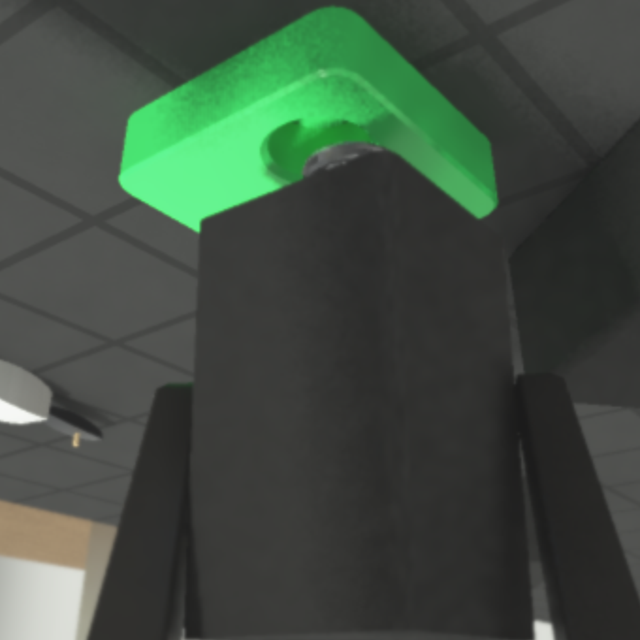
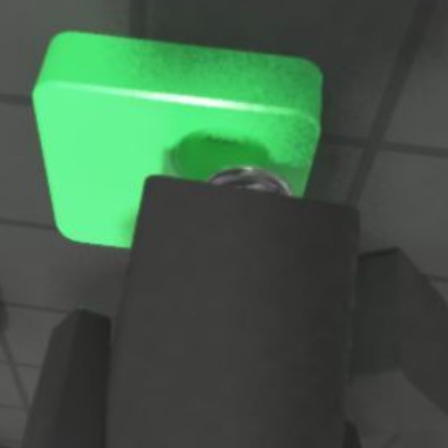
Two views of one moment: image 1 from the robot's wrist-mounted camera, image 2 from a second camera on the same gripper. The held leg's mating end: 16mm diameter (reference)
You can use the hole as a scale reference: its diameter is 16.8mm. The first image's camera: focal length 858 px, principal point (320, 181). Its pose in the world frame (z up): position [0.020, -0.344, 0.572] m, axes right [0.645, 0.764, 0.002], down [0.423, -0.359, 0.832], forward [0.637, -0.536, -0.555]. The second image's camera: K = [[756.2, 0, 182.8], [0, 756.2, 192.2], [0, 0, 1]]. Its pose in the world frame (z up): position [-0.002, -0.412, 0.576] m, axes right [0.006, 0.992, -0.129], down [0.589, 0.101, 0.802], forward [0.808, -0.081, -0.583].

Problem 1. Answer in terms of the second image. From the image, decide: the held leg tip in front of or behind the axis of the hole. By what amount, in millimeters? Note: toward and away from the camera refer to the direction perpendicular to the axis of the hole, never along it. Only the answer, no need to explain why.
1.7 mm behind

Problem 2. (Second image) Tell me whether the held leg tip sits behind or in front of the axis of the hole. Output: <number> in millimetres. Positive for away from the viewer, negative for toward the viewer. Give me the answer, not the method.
1.7

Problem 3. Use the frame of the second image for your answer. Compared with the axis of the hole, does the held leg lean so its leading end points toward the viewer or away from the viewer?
toward

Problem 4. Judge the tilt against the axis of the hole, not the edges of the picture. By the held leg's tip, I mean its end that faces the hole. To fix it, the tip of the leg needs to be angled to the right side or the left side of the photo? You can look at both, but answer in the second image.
It needs to be angled to the left side.

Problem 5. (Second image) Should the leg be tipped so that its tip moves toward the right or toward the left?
Its tip should move toward the left.
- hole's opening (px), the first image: (319, 153)
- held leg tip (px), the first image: (352, 166)
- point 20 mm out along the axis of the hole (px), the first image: (319, 264)
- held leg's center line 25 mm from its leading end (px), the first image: (356, 318)
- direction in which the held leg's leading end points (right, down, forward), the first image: [0.00, -0.86, 0.51]
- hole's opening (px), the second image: (222, 162)
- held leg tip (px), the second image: (248, 189)
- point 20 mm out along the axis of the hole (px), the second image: (210, 257)
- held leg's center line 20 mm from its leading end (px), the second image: (234, 288)
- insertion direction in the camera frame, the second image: [0.13, -0.80, 0.58]
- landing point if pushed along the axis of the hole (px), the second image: (250, 171)
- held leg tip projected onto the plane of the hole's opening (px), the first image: (352, 146)

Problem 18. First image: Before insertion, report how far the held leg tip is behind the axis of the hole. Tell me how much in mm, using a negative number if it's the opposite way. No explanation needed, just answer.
-1.9
